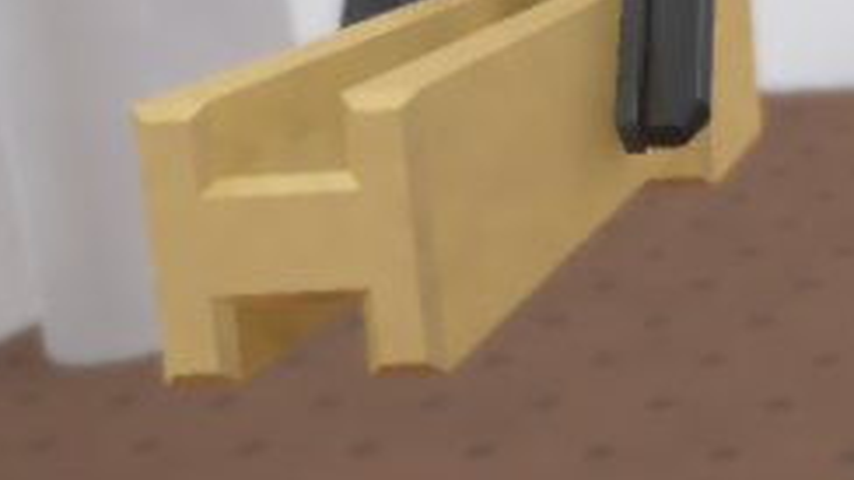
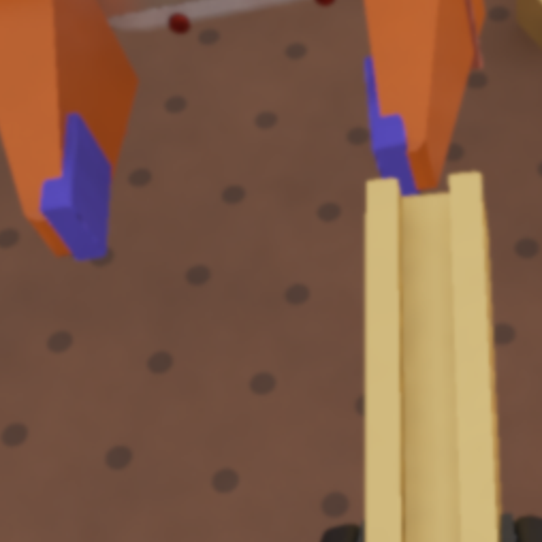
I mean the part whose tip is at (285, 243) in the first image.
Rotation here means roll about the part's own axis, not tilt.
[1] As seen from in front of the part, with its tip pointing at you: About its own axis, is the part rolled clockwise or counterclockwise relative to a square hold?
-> Clockwise

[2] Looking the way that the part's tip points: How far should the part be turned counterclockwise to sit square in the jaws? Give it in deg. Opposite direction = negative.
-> -3

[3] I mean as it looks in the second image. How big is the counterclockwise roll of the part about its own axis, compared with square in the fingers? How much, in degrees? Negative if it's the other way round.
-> 3
